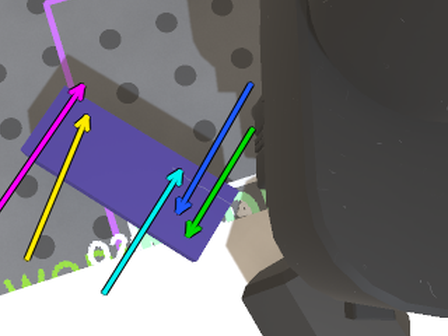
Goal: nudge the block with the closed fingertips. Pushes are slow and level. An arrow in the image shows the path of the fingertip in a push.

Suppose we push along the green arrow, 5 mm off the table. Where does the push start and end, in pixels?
From (252, 129) to (188, 234)

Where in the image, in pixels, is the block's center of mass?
(129, 175)

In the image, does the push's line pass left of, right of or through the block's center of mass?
Right of it

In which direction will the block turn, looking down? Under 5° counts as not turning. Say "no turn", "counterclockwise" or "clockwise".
clockwise
